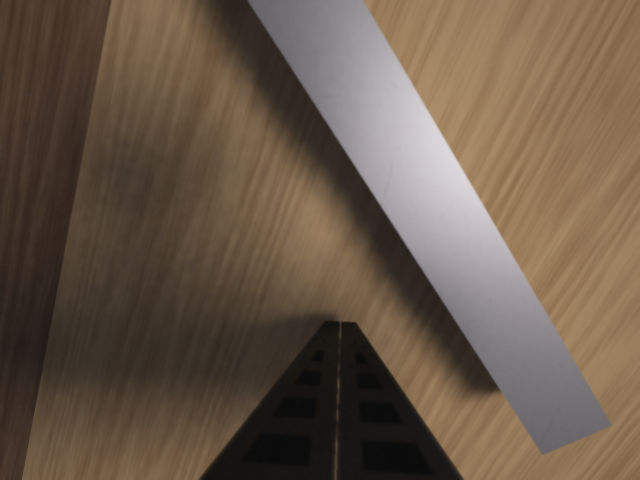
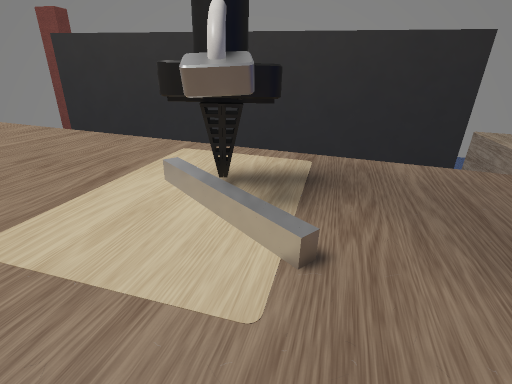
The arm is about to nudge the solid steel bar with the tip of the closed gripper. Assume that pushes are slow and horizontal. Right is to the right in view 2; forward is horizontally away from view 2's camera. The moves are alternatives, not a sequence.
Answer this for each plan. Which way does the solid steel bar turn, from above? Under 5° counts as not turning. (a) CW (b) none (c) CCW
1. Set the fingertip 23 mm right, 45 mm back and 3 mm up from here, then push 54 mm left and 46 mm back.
c
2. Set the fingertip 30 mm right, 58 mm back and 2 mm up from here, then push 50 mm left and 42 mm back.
a
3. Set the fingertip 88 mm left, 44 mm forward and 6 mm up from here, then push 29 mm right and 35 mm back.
b
